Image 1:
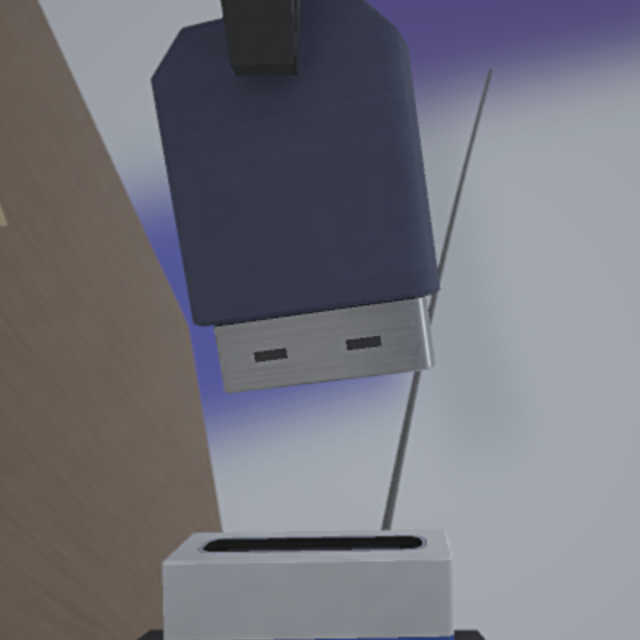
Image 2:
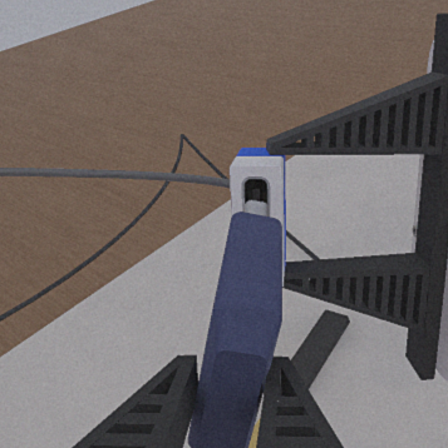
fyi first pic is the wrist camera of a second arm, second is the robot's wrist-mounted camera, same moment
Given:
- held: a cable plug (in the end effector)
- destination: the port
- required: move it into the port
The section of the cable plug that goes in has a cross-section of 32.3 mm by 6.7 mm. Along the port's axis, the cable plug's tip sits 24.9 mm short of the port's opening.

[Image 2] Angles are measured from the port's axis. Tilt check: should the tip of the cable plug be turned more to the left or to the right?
right

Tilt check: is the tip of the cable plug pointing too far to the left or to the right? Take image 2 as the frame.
left

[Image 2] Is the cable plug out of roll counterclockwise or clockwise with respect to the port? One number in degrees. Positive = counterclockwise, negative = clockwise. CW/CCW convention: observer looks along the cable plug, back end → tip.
-13

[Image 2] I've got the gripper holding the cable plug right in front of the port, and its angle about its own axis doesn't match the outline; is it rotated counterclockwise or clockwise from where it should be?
It's rotated 13° clockwise from where it should be.

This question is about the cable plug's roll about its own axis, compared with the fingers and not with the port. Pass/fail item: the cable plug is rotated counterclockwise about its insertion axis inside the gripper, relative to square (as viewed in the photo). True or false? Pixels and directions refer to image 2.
False

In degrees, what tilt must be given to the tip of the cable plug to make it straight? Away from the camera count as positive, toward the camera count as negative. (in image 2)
+6°

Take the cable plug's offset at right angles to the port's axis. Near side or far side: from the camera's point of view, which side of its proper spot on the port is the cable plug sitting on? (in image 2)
Near side

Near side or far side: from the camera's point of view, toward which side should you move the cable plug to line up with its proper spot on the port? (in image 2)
Far side
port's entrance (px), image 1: [314, 544]
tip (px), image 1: [328, 379]
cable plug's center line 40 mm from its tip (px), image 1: [286, 104]
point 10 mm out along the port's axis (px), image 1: [313, 478]
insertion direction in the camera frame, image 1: [0.01, 1.00, 0.05]
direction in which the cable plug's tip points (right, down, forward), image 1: [0.14, 0.98, 0.11]
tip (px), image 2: [246, 255]
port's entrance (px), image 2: [256, 229]
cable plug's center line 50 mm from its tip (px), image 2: [230, 403]
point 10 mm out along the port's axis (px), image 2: [253, 242]
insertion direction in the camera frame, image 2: [0.03, -0.27, 0.96]
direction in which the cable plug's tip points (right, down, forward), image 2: [-0.03, -0.39, 0.92]
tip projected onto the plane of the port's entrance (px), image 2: [256, 221]
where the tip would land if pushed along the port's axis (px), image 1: [331, 543]
